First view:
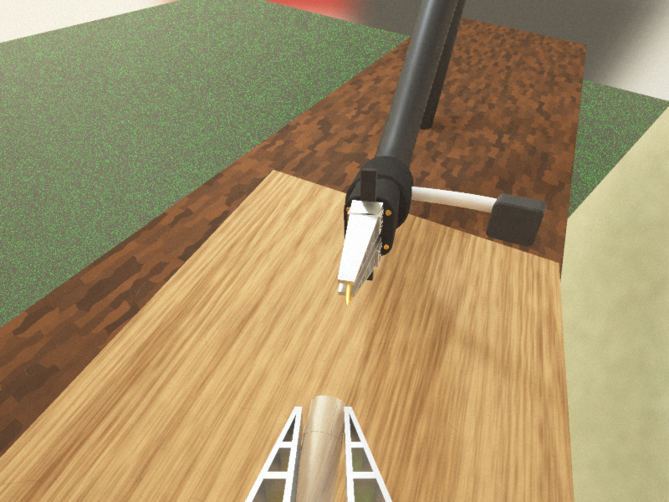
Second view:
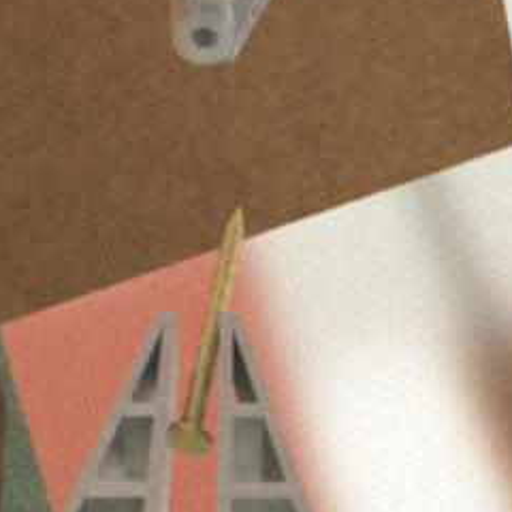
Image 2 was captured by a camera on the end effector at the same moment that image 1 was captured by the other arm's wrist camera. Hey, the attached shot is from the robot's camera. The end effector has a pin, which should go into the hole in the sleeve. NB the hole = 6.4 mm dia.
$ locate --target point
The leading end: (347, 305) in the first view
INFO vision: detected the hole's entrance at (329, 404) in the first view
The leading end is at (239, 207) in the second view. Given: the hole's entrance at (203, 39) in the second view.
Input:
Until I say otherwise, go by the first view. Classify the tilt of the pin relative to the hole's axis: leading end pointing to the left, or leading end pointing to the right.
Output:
right
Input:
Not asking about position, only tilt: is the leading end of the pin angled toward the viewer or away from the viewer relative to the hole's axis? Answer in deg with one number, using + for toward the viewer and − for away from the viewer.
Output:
16.0
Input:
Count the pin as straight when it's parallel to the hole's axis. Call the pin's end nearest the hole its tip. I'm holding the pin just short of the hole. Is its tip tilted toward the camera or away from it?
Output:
Toward the camera.
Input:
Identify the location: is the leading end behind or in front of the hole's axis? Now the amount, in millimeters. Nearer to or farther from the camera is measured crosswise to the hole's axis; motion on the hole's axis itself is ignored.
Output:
4.7 mm in front
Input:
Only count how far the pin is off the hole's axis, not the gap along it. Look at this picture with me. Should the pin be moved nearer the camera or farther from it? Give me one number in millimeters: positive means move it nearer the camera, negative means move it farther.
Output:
-4.7 mm
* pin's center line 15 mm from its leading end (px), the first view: (348, 292)
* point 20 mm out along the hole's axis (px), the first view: (335, 365)
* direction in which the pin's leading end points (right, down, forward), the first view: [-0.08, 0.38, -0.92]
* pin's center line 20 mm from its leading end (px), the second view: (218, 304)
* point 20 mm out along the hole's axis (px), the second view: (207, 90)
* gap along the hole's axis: 57.0 mm
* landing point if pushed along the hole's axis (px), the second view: (221, 34)
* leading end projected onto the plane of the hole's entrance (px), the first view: (331, 399)
